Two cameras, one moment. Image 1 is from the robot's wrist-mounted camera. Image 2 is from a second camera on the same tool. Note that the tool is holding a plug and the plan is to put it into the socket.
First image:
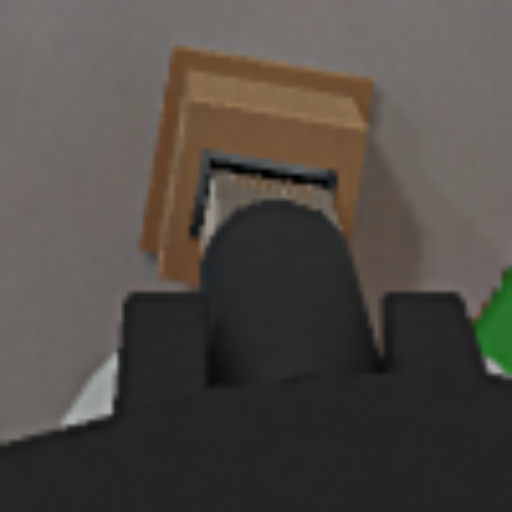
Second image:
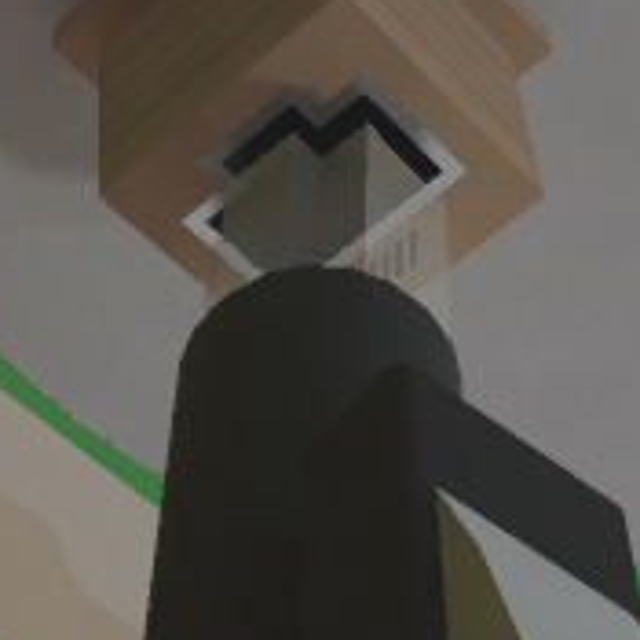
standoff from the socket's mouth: 2.6 mm
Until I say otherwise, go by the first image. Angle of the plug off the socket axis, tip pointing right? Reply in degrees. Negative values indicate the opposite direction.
-1.1
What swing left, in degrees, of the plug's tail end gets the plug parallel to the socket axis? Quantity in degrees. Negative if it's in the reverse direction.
1.1
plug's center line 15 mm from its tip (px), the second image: (320, 379)
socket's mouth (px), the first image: (263, 204)
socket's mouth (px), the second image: (323, 196)
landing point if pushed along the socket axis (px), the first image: (264, 204)
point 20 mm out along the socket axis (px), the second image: (353, 422)
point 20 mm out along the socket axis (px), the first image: (274, 263)
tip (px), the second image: (327, 222)
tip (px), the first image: (265, 211)
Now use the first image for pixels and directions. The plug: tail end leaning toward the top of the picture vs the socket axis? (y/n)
no
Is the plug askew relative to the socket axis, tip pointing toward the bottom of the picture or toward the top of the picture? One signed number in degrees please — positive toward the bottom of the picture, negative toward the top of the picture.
-6.3
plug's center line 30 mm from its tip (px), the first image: (289, 349)
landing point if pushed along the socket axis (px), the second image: (323, 196)
